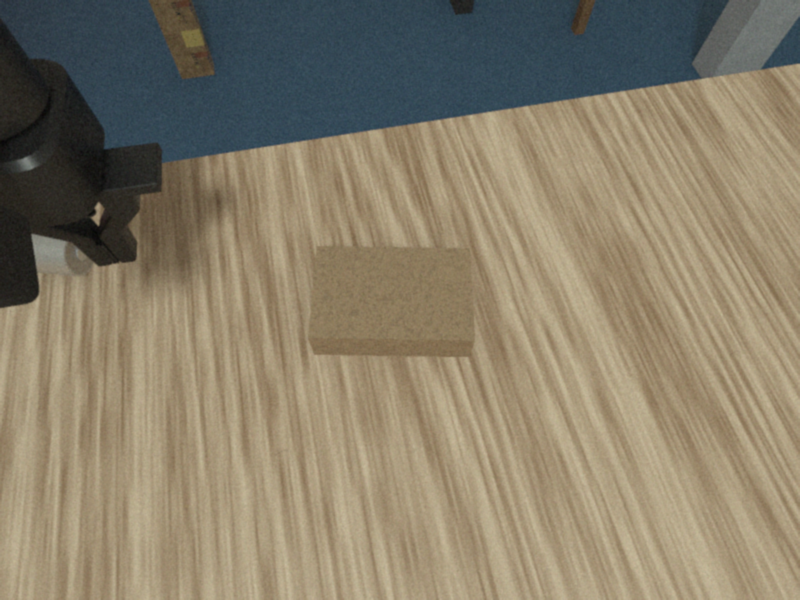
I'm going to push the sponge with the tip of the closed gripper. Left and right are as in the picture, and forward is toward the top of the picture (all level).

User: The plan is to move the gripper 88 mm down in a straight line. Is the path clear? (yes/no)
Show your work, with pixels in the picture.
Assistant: Path of the gripper's tip: (117, 252) to (176, 322)
Height above the table: 76 mm to -11 mm
After 77 mm, a finger hits the table at (170, 324).
Answer: no
